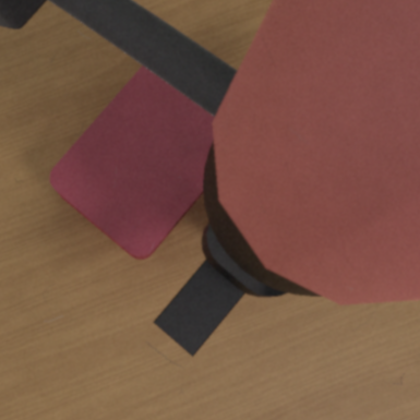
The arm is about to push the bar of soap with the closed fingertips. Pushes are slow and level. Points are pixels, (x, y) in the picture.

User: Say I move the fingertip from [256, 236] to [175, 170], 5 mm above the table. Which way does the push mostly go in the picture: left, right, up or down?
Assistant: left

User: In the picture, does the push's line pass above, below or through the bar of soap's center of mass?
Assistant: Through it

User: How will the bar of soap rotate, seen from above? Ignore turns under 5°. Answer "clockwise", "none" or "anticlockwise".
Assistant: none
